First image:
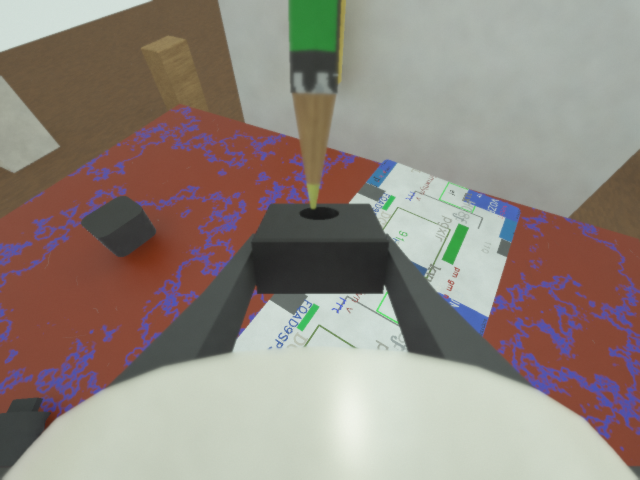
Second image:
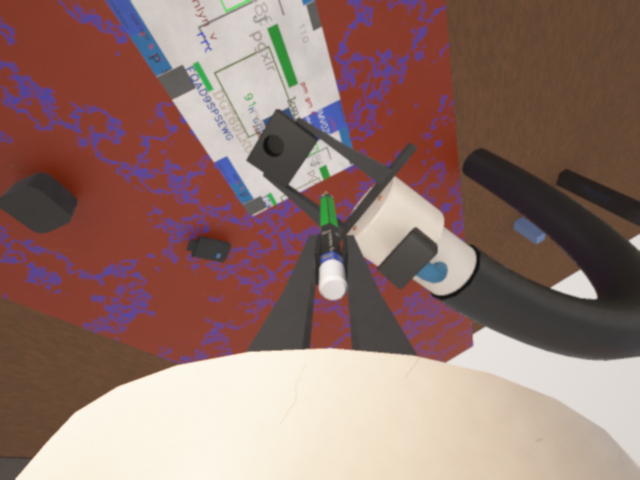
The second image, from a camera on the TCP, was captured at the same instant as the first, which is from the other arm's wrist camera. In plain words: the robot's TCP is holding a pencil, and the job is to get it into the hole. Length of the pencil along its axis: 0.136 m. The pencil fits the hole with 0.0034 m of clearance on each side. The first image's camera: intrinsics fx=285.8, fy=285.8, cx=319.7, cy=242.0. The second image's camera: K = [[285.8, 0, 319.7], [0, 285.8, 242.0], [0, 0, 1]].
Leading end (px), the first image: [313, 207]
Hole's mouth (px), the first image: [319, 212]
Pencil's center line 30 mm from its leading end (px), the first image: [314, 49]
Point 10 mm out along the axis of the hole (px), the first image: [319, 189]
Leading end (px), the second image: [325, 191]
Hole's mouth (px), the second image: [273, 146]
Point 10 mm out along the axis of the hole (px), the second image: [271, 147]
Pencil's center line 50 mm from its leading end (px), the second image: [327, 211]
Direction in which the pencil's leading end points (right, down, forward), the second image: [0.00, -0.41, 0.91]
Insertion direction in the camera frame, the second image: [0.02, -0.42, 0.91]
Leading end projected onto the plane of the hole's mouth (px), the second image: [326, 185]
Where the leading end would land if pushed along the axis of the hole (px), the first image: [314, 282]

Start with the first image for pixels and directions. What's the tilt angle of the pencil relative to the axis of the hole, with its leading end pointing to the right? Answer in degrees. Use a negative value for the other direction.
-1

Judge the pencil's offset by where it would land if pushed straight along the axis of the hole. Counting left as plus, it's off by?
1.7 mm

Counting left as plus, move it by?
-1.7 mm

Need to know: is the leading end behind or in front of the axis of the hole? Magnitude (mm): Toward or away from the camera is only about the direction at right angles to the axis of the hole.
In front, 52.8 mm

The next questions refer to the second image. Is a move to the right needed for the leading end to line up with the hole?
No

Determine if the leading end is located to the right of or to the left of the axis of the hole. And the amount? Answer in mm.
Right, 42.4 mm

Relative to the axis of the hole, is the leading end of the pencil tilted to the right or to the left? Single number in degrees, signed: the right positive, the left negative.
-1
